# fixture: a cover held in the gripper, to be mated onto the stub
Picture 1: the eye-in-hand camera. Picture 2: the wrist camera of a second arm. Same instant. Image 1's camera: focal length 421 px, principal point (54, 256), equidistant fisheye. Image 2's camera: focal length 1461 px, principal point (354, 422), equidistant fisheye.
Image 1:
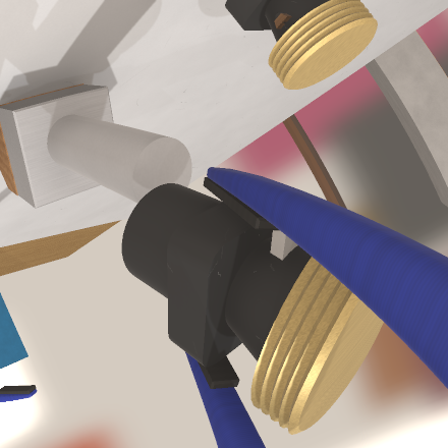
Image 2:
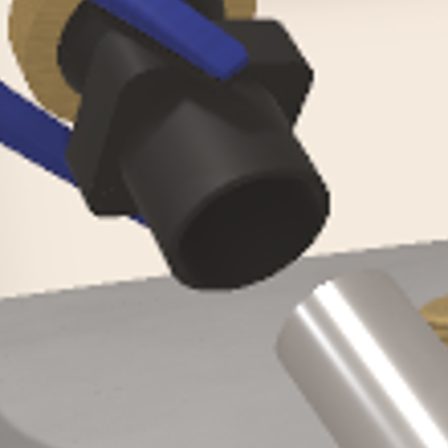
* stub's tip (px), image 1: (163, 174)
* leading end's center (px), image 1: (161, 232)
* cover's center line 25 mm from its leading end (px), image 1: (228, 268)
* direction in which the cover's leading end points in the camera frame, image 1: [-0.50, -0.39, 0.78]
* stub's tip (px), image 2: (336, 320)
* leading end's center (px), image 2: (250, 232)
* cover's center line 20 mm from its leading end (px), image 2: (205, 149)
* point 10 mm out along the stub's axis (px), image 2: (307, 279)
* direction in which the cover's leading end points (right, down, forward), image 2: [0.43, 0.78, -0.46]
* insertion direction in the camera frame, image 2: [0.52, 0.73, -0.44]
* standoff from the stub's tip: 14 mm
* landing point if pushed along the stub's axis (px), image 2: (292, 290)
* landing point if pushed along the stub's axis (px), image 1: (134, 217)
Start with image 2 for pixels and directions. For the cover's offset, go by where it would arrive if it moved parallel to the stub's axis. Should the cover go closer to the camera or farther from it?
Farther
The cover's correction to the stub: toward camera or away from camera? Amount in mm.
Away from camera, 16 mm.
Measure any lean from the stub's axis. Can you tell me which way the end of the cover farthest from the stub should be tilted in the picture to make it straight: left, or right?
Left
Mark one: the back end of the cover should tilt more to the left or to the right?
left
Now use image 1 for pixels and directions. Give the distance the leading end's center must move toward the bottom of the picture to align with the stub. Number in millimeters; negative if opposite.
-16
